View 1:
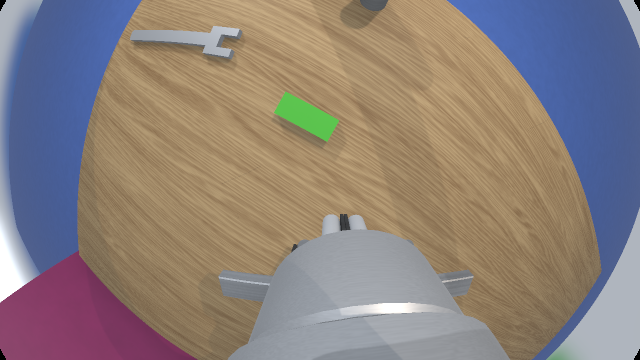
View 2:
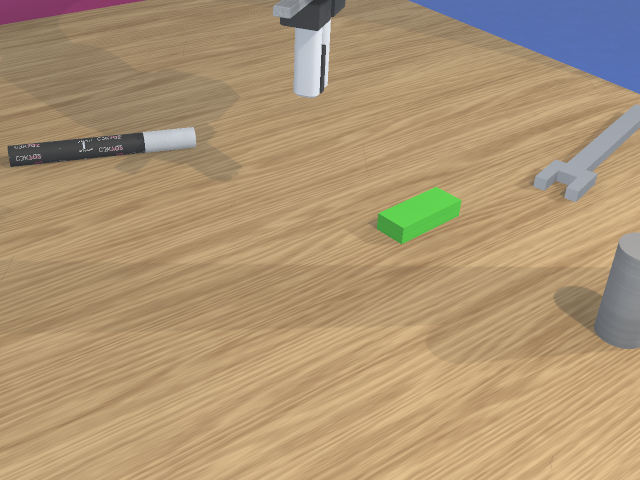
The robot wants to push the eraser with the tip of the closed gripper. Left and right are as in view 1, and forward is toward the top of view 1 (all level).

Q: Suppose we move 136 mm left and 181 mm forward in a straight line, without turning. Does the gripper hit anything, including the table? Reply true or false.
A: false
